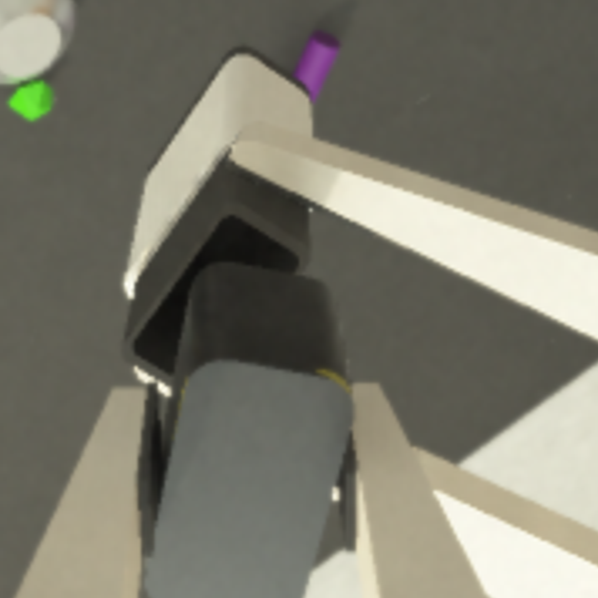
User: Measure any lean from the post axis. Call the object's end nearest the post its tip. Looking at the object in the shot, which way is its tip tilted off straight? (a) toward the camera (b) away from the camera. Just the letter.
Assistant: b
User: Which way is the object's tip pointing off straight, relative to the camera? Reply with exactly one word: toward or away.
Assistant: away
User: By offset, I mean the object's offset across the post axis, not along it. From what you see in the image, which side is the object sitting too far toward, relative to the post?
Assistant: The right
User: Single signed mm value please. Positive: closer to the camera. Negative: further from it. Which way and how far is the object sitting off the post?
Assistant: -3.5
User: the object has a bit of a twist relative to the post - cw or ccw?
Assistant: ccw
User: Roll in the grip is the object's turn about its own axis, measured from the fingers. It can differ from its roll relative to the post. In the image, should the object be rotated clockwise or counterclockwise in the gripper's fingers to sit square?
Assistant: counterclockwise
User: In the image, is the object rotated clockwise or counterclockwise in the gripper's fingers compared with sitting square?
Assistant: clockwise
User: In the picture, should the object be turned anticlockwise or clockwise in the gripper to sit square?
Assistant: anticlockwise
